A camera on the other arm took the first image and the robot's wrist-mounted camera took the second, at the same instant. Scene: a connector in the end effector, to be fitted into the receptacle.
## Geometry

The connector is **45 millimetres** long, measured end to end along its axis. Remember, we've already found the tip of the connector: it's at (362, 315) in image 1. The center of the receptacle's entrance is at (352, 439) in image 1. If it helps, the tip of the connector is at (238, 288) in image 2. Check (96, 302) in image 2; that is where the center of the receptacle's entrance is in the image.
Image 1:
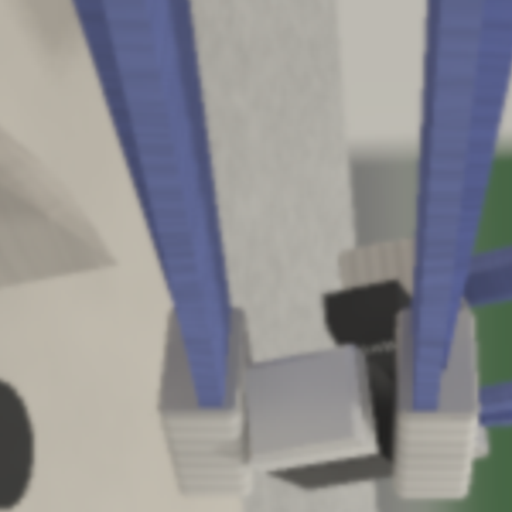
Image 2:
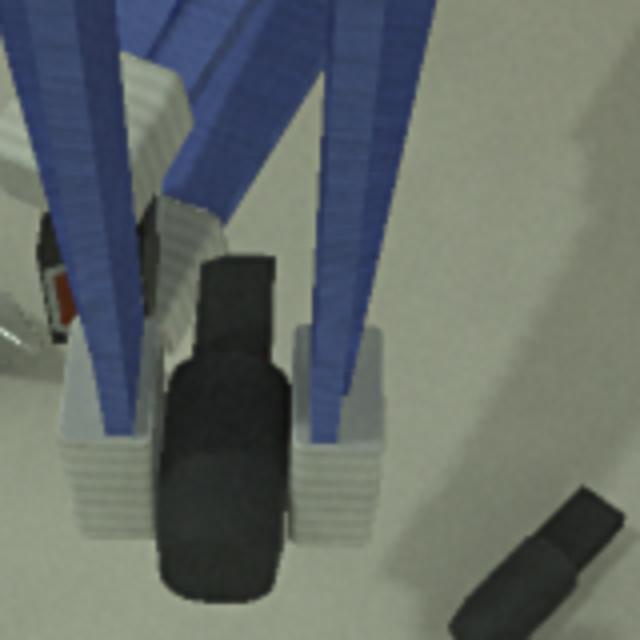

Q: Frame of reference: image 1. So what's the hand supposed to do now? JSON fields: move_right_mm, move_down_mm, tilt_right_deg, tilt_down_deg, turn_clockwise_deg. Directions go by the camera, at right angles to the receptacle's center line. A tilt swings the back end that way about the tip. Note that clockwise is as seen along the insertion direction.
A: {"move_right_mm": -1.4, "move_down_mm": 19.3, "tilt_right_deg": -1, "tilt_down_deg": -1, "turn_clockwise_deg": 0}
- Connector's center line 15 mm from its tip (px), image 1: (386, 341)
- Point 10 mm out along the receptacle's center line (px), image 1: (369, 449)
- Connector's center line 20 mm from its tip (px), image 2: (229, 406)
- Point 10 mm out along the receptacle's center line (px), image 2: (89, 359)
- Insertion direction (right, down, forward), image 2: [0.01, -0.88, 0.48]
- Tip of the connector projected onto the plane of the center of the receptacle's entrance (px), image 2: (238, 286)
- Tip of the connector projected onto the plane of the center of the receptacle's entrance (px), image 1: (361, 314)
